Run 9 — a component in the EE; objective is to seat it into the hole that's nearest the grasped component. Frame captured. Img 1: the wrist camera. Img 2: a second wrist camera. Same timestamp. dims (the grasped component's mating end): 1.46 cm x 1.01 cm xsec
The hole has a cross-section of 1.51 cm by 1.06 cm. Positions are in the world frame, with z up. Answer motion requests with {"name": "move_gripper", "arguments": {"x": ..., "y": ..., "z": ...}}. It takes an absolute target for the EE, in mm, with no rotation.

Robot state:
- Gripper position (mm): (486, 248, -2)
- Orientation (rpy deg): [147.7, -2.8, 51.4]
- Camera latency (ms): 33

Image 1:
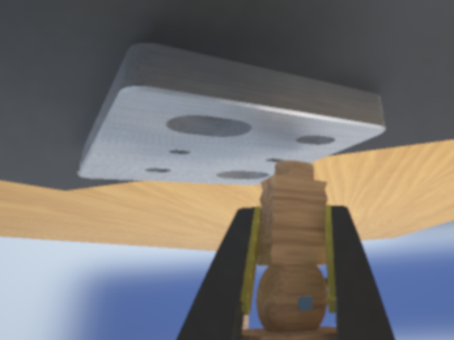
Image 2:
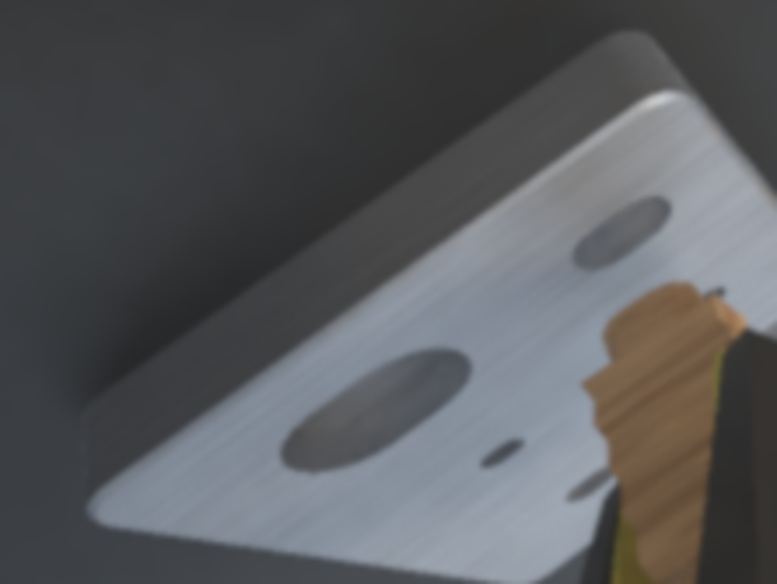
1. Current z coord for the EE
-2

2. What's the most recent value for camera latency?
33 ms
